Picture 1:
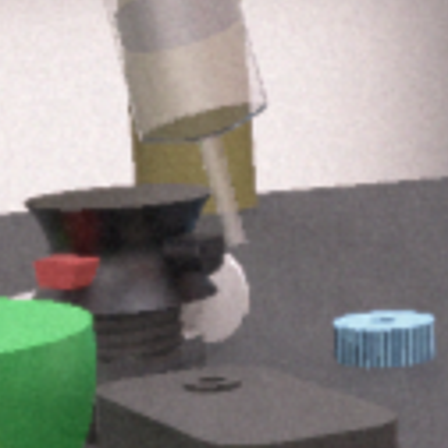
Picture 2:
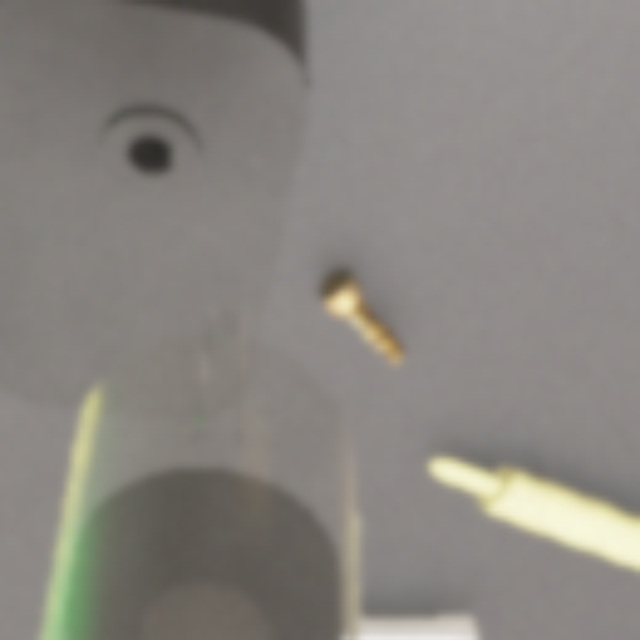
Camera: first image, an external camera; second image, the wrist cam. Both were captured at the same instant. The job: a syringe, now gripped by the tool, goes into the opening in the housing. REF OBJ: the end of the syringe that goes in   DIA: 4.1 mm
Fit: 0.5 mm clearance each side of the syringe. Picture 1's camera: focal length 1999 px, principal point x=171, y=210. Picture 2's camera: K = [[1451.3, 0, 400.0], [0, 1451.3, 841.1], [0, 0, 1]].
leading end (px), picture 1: x=237, y=245
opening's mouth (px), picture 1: x=212, y=379
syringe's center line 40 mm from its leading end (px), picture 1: x=179, y=29
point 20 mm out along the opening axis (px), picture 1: x=205, y=266
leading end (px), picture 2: x=226, y=323
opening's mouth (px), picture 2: x=151, y=155
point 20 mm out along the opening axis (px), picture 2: x=147, y=308
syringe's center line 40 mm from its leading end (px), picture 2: x=208, y=587
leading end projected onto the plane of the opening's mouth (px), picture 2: x=226, y=148
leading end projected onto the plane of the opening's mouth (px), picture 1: x=244, y=371
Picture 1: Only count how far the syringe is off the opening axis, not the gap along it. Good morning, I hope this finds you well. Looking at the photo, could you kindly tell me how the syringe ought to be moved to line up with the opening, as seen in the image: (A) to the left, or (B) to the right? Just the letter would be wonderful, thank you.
A
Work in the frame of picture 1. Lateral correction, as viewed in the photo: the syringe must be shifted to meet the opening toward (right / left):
Left
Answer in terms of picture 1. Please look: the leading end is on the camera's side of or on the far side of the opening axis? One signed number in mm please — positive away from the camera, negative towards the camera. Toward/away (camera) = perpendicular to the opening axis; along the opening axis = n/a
5
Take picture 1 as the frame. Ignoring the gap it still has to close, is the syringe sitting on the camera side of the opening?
No
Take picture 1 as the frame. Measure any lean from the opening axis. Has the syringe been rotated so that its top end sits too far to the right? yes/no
no
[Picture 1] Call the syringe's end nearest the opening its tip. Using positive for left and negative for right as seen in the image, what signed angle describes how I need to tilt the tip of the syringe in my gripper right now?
12°
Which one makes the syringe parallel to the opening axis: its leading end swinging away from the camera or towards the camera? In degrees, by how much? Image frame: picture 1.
away, 15°
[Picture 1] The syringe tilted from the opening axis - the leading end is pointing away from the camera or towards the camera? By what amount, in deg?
towards, 15°
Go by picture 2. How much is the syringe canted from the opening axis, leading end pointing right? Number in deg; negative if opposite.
3
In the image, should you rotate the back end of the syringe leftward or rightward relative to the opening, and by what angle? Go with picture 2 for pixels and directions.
Rightward, 3°
